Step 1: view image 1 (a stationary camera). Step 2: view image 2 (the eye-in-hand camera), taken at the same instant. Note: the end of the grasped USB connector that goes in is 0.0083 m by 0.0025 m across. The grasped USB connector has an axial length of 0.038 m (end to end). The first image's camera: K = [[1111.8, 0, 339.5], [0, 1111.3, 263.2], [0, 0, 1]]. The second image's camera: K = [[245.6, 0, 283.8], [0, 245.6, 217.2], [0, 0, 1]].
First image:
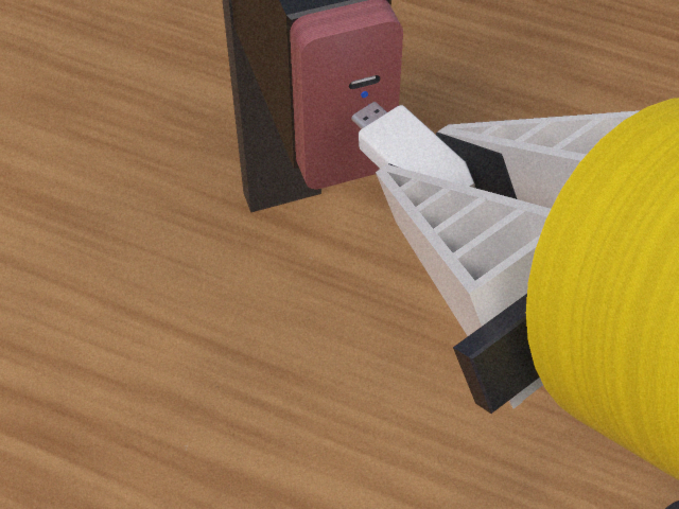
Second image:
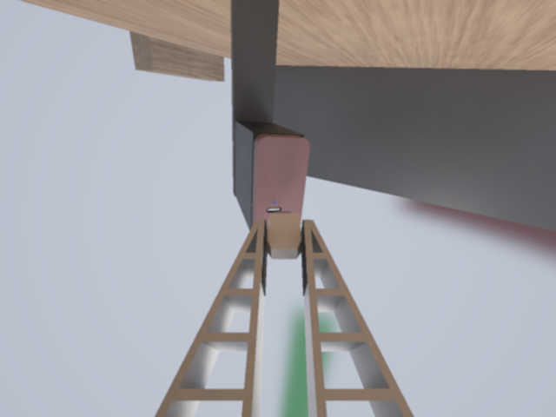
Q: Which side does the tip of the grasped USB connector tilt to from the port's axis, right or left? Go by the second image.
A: right
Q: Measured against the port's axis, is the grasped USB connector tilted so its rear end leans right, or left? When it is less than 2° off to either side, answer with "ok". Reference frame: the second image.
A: left
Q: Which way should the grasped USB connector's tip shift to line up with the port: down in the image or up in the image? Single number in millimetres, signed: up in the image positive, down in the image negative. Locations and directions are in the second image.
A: -1.3
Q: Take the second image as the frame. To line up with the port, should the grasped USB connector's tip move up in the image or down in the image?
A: down
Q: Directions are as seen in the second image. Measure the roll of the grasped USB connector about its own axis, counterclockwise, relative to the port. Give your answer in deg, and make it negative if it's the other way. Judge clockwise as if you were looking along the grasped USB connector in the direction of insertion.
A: 5
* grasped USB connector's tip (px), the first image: (363, 110)
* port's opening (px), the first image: (364, 82)
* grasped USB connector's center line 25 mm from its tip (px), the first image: (425, 168)
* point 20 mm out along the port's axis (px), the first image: (391, 135)
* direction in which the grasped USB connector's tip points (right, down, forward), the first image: [-0.60, -0.64, 0.48]
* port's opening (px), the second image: (274, 210)
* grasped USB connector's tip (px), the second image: (284, 213)
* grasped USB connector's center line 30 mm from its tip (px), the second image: (284, 243)
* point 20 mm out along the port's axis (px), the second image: (285, 226)
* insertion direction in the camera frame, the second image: [-0.31, -0.43, 0.85]
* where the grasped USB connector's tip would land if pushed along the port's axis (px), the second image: (279, 207)
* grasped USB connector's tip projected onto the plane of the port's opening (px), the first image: (353, 89)
